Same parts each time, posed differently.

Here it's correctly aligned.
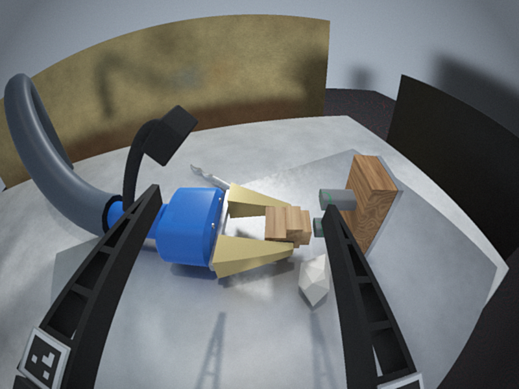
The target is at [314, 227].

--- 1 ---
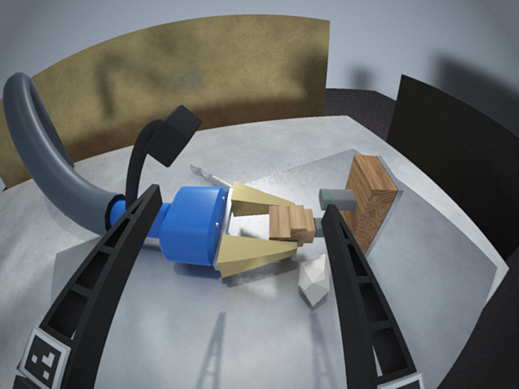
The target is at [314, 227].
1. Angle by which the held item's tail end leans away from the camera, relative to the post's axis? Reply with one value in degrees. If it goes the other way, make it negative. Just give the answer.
-0.7

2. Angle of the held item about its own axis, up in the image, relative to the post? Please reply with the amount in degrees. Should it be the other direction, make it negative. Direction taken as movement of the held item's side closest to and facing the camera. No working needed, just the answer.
-1.3

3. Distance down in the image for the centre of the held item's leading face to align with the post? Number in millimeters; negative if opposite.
1.6

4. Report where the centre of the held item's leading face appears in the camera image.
[312, 225]

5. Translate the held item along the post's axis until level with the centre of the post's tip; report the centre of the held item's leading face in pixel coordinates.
[314, 225]

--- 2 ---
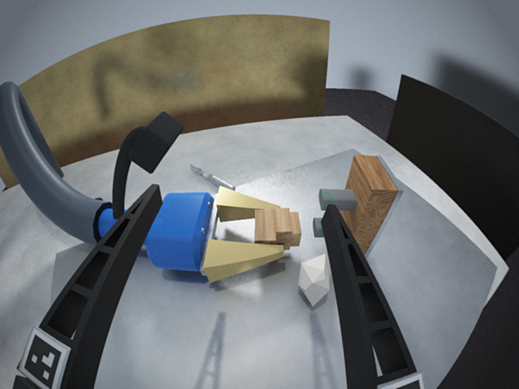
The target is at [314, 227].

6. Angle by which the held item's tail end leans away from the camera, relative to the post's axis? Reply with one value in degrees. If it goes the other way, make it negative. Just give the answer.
-1.9

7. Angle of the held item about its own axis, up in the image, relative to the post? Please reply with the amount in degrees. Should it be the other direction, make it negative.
0.0

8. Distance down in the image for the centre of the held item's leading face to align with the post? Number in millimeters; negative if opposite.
-1.4

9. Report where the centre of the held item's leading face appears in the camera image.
[298, 228]

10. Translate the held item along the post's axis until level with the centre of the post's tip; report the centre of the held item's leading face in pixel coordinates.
[314, 228]

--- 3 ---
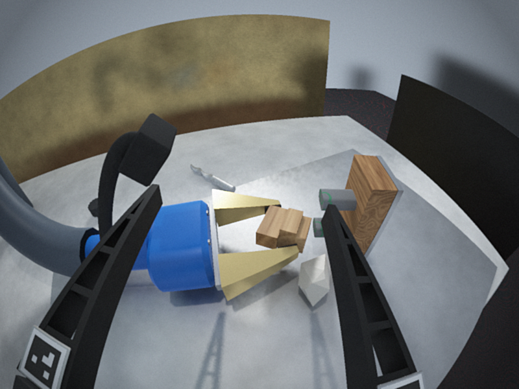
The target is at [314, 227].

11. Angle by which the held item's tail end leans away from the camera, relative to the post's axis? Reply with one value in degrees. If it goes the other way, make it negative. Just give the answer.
10.8

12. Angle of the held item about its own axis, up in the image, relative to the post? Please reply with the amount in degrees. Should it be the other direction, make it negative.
4.3

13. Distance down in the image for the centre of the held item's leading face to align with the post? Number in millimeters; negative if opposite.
-7.9

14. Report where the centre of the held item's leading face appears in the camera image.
[307, 235]

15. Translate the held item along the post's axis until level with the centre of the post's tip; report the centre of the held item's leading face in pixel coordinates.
[317, 235]

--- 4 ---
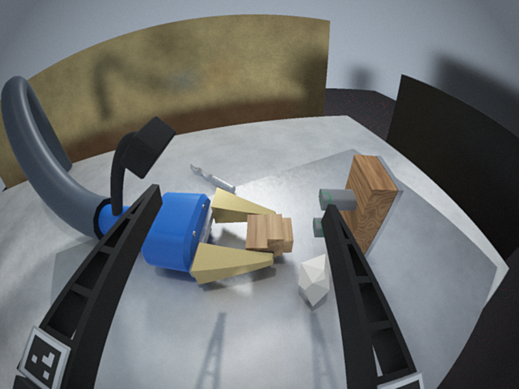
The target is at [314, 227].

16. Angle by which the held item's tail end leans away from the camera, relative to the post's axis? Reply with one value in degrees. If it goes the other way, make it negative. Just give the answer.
-1.3

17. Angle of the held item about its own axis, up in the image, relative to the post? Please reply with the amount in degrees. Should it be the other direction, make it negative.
-2.3

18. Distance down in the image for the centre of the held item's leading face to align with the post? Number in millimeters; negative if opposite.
-7.6

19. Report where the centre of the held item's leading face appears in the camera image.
[291, 234]

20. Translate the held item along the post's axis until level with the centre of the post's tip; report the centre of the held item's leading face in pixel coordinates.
[314, 235]

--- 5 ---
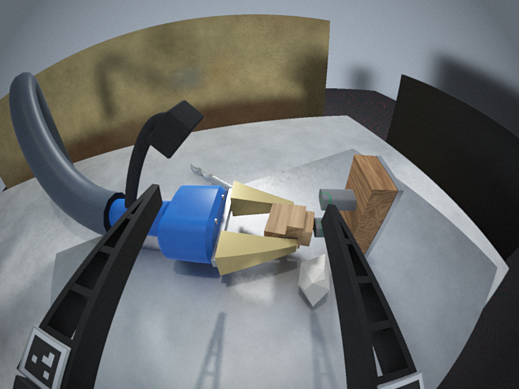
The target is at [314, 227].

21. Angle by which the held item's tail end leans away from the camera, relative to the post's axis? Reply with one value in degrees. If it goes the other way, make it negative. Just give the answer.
7.8

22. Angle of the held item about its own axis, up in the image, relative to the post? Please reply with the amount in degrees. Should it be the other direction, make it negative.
2.7

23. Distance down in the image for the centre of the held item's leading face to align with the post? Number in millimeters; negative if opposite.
-1.6

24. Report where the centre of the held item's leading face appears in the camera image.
[312, 229]

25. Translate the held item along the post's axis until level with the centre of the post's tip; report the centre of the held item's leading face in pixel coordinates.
[315, 229]

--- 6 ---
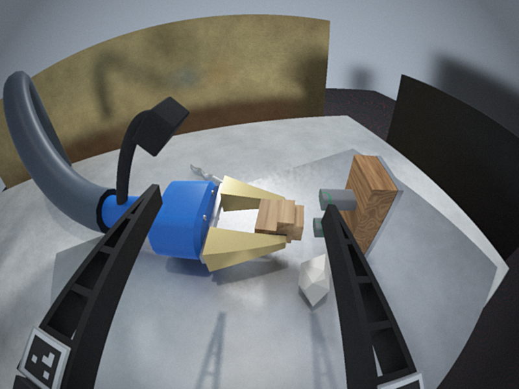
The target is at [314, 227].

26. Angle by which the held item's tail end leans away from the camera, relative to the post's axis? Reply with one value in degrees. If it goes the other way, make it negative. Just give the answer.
3.8

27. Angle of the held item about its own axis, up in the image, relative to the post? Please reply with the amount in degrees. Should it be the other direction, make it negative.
0.0

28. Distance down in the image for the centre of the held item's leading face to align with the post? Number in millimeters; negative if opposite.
4.4

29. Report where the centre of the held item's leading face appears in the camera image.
[302, 222]

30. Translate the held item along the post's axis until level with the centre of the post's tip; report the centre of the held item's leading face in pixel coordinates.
[315, 222]
